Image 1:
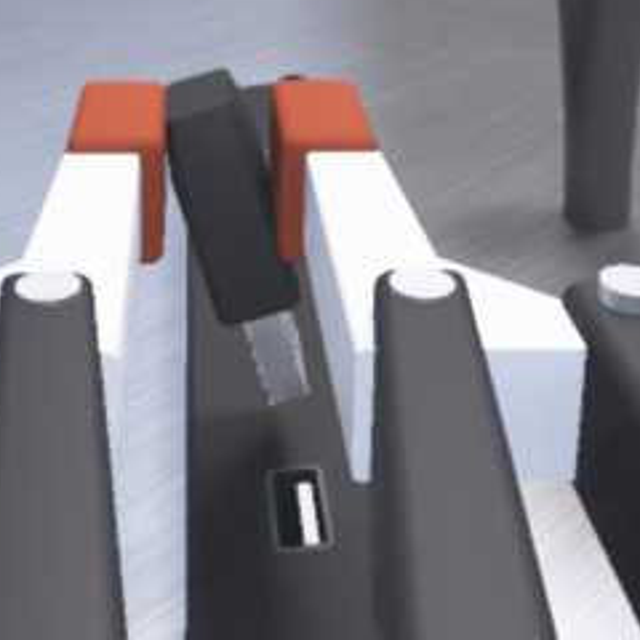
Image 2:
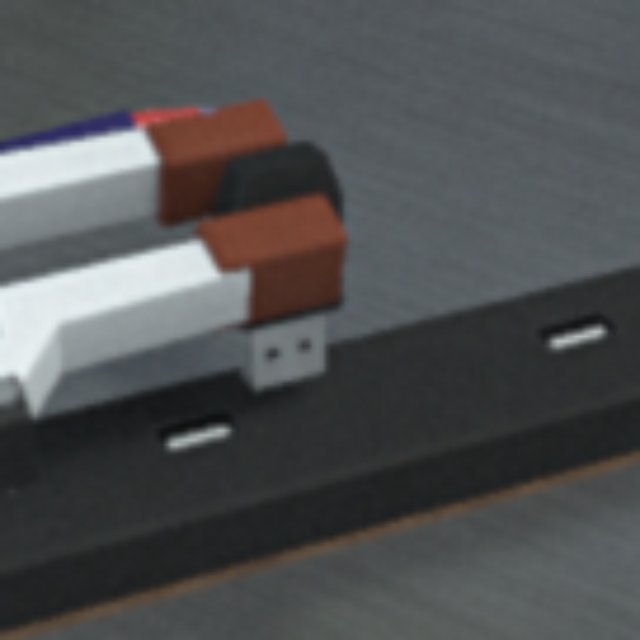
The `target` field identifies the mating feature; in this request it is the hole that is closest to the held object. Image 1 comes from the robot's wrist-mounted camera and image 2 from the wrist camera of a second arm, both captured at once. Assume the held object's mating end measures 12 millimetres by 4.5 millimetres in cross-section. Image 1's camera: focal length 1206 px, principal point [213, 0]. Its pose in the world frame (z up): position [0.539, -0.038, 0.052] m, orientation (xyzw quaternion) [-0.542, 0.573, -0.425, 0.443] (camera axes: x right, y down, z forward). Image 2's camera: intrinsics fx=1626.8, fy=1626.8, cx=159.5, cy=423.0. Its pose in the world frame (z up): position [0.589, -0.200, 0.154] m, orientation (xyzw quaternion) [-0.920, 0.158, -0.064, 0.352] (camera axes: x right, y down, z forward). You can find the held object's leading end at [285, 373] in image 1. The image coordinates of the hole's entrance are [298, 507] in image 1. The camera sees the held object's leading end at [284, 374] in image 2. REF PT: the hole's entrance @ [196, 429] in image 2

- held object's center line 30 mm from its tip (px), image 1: [212, 143]
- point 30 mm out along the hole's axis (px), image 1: [269, 253]
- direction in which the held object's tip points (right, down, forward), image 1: [0.29, 0.93, 0.24]
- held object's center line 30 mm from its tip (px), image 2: [278, 197]
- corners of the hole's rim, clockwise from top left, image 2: [152, 429], [228, 409], [240, 430], [163, 450]
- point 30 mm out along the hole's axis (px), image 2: [196, 278]
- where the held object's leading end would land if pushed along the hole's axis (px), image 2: [282, 409]
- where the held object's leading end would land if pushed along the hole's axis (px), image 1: [292, 429]
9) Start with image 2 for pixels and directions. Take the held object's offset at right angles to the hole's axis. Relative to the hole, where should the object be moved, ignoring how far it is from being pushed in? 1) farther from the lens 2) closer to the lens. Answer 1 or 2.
2
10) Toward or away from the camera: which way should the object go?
Toward the camera
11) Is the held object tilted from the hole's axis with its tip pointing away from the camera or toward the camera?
toward
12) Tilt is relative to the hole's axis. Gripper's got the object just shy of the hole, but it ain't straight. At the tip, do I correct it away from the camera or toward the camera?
Away
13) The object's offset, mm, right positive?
13.2 mm
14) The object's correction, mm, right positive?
-13.2 mm
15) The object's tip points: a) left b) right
b
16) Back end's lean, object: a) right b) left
b
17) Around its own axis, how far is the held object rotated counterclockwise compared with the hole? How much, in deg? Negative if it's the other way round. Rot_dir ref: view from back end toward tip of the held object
0.0
